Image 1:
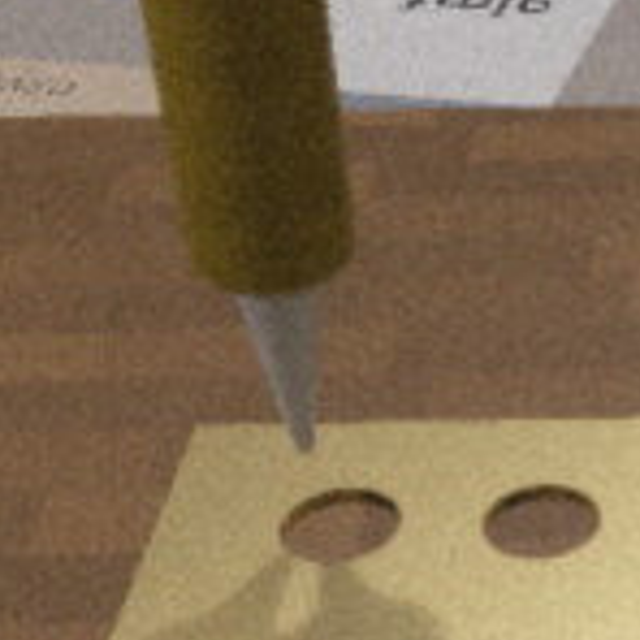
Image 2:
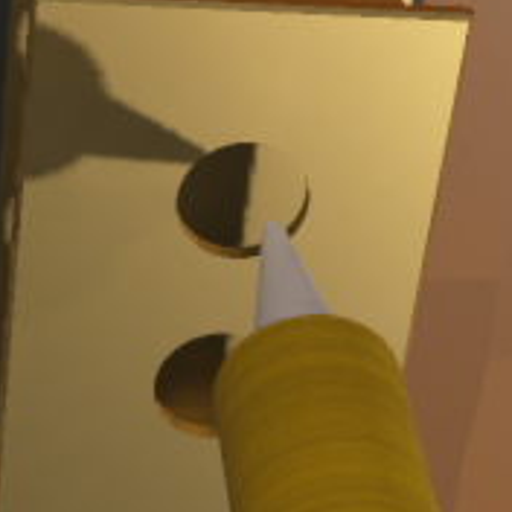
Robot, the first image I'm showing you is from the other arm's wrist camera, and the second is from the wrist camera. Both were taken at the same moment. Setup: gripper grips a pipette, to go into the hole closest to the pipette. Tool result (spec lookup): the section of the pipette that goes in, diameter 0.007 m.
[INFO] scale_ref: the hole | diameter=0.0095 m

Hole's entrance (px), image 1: (340, 524)
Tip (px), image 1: (305, 449)
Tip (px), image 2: (272, 229)
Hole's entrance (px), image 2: (243, 201)
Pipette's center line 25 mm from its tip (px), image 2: (322, 461)
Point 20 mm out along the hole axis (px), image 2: (283, 360)
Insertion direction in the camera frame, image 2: [-0.09, -0.58, 0.81]
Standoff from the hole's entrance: 7 mm
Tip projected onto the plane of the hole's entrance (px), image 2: (259, 179)
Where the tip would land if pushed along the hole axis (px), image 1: (319, 517)
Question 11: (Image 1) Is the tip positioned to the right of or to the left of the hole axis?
Left
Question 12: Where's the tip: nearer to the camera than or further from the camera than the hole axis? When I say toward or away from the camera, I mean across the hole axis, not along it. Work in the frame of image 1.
Further
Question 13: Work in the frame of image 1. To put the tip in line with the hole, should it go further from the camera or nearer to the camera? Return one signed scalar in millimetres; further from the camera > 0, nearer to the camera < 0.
-1
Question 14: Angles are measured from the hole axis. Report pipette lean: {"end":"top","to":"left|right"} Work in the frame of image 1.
{"end":"top","to":"right"}
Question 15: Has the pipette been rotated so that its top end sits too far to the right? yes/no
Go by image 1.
yes
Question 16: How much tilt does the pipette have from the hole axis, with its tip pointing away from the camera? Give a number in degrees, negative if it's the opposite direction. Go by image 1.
2
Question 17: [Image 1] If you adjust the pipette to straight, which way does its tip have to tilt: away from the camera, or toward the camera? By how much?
Toward the camera, 2 degrees
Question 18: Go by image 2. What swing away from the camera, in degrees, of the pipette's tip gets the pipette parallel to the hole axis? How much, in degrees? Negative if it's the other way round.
2
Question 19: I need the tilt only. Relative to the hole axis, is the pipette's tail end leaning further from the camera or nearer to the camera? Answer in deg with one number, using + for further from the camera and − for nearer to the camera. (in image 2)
2
